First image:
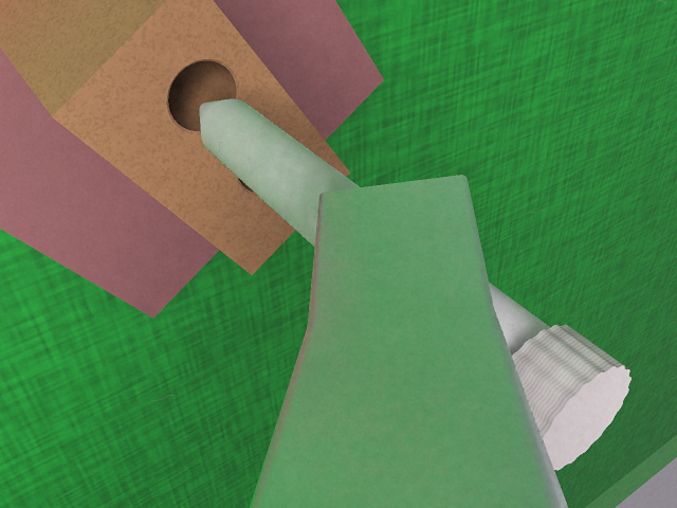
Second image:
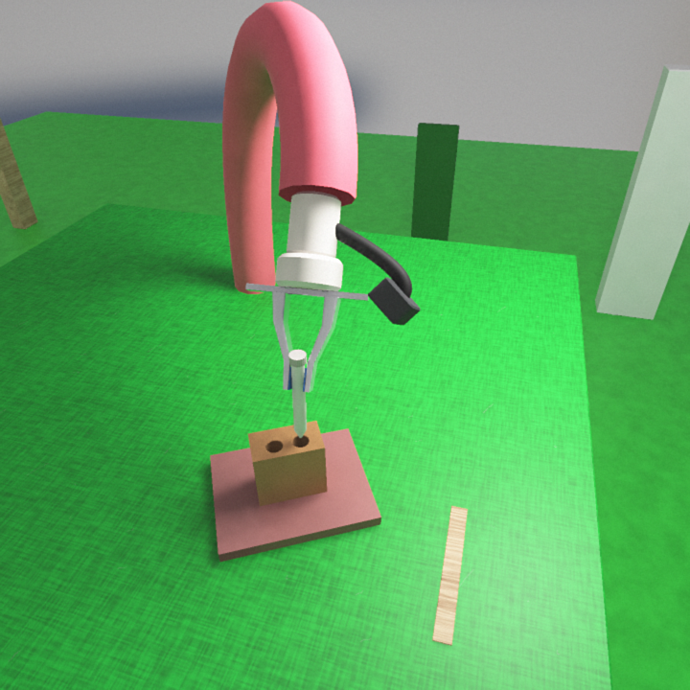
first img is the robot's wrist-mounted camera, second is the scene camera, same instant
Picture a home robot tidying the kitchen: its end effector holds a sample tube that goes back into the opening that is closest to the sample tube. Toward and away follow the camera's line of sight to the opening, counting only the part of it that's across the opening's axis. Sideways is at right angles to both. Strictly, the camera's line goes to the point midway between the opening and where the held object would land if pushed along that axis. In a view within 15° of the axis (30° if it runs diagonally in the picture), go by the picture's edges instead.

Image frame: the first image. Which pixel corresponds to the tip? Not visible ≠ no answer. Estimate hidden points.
(205, 109)
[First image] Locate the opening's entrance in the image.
(204, 97)
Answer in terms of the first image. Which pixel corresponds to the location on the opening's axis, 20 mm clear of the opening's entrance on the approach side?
(247, 134)
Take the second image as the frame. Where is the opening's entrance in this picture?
(300, 441)
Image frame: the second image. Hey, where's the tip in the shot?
(300, 436)
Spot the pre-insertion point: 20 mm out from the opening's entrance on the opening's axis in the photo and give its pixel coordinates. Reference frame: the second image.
(299, 426)
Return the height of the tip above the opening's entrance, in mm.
4.2 mm
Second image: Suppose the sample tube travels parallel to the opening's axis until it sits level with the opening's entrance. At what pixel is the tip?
(300, 439)
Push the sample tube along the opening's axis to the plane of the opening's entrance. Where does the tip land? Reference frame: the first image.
(197, 101)
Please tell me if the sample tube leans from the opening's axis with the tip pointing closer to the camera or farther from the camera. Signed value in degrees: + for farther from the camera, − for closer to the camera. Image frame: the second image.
1
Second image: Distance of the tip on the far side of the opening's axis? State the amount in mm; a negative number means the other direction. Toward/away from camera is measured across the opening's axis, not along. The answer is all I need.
1.8
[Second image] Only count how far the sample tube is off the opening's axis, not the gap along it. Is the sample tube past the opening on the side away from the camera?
Yes
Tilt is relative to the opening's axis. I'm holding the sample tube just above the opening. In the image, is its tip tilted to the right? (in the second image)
No
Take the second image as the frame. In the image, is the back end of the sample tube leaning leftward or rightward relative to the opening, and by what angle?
Rightward, 2°
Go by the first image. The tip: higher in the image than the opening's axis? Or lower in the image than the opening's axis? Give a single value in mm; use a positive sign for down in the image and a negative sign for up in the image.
1.7
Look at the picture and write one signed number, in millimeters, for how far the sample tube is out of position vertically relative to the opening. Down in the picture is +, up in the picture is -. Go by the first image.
+1.7 mm
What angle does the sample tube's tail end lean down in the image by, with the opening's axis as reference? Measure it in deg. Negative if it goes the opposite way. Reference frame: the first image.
-1
